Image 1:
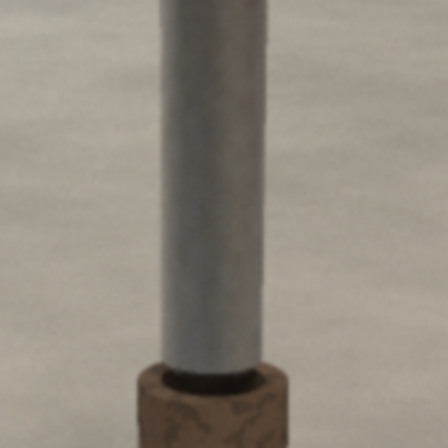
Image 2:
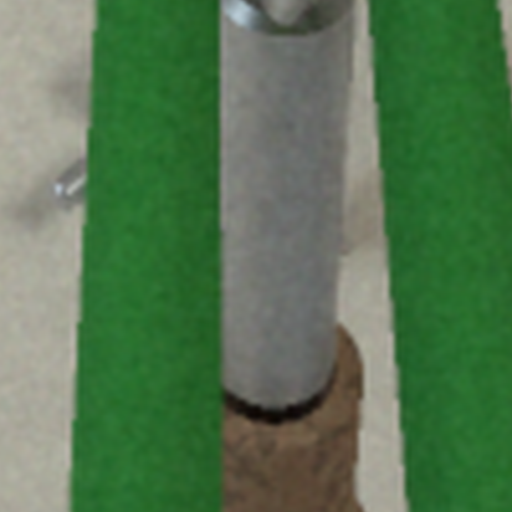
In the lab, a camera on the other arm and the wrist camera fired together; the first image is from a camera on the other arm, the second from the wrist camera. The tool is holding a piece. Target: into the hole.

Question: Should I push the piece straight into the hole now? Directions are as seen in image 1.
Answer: Yes. It's lined up and straight, so slide it straight in.
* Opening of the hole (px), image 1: x=213, y=379
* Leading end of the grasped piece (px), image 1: x=211, y=366
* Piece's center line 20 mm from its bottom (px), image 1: x=212, y=176
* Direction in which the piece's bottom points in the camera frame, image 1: [-0.03, 0.92, 0.39]
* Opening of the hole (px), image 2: x=272, y=370
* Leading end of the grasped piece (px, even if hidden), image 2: x=272, y=363
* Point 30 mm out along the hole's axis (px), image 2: x=280, y=136
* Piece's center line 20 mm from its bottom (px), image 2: x=277, y=210
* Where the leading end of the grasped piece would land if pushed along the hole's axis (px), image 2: x=272, y=373
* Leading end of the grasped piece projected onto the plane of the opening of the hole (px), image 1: x=211, y=379
